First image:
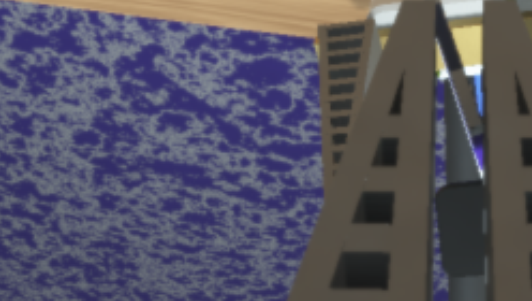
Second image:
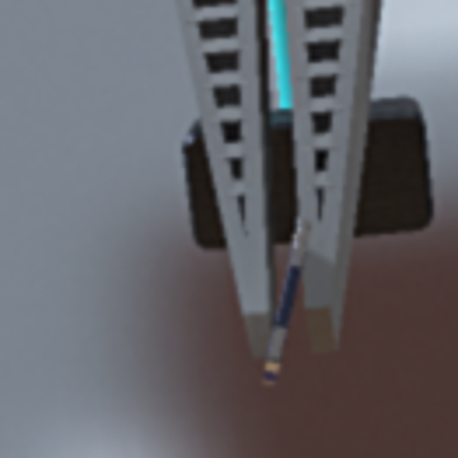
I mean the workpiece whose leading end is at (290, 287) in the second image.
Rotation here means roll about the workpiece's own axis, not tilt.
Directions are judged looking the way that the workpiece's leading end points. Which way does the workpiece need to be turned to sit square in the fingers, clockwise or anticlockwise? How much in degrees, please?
17° clockwise
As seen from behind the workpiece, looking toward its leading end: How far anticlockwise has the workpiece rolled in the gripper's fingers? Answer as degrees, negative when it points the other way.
17
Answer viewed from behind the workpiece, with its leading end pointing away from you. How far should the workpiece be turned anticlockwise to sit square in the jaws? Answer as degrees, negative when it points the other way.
-17
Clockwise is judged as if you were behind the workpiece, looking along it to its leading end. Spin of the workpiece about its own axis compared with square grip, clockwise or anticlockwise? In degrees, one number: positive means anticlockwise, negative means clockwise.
17
